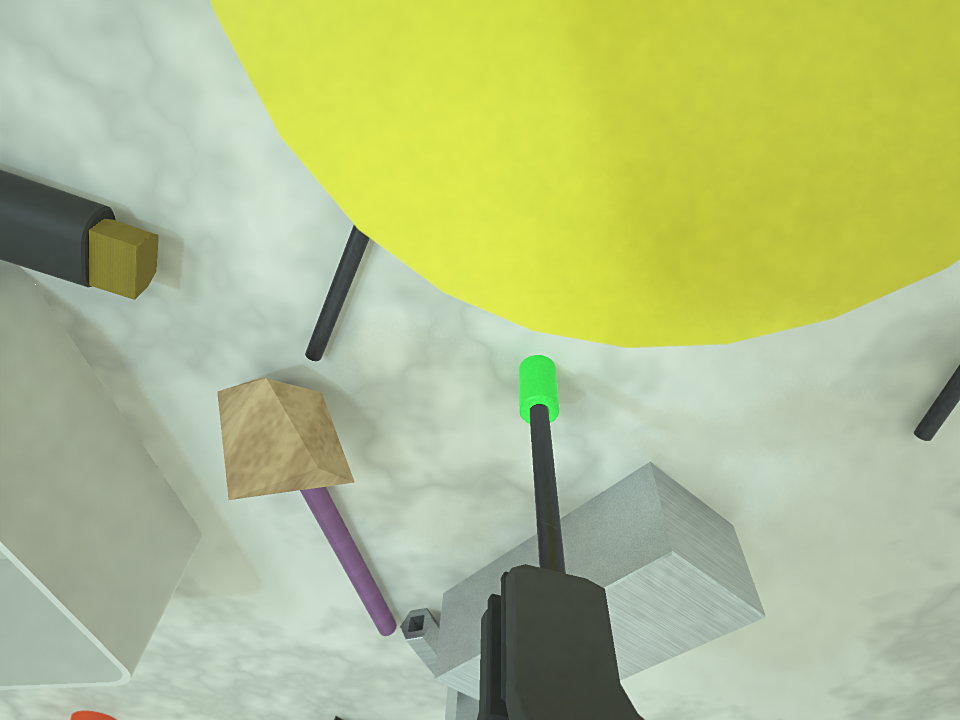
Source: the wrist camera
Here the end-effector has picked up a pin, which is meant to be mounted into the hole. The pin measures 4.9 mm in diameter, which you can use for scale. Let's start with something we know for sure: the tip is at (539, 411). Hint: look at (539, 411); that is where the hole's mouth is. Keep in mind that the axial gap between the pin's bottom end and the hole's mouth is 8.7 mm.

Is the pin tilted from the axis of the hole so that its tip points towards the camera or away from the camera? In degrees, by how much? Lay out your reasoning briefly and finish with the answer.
If it were straight, the pin would be seen about 41° from end-on
It's seen about 40° from end-on
Its rear end leans 41 - 40 = 1° towards the camera, so its tip points away from the camera
So: 1° away
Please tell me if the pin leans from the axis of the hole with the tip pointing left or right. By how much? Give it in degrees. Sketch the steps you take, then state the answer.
Tip at (539, 411)
30 mm back along its center line: (546, 503)
If it were straight, that would be at (543, 505)
The difference has a component of 3.3 px right
At about 4.78 px/mm, that's 3.3 / 4.78 = 0.7 mm
Its rear end leans asin(0.7 / 30) = 1° that way, so its tip points left
So: 1° left
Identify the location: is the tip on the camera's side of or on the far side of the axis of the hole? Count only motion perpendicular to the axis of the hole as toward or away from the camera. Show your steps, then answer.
Tip at (539, 411), hole at (539, 411)
Gap along the axis ≈ 8.7 mm
Pushed straight in, it lands at (537, 390)
Its miss has a component of 21.8 px towards the camera
Scale that way ≈ 2.88 px/mm
Offset = 21.8 / 2.88 = 7.6 mm
So: Camera's side
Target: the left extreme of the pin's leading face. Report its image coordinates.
(529, 412)
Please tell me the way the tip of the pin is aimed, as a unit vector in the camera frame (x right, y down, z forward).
[0.03, -0.58, 0.82]
